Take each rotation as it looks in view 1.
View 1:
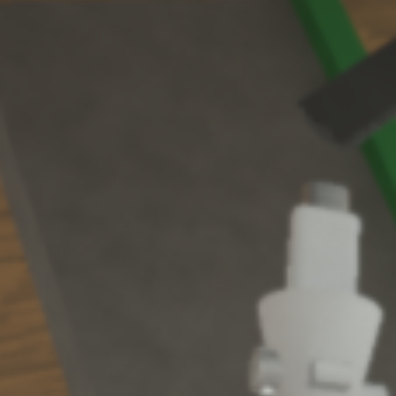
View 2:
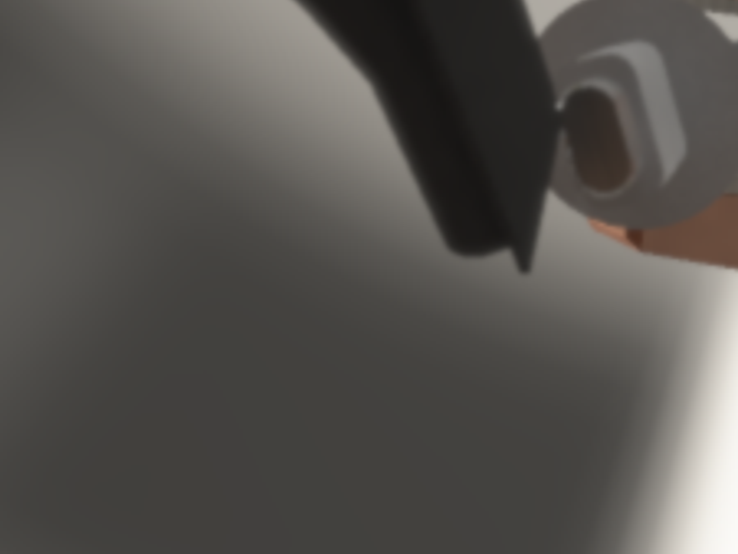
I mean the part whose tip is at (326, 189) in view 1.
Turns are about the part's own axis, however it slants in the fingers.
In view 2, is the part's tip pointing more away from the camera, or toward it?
toward
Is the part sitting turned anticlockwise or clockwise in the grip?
clockwise
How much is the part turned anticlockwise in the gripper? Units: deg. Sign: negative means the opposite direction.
-24
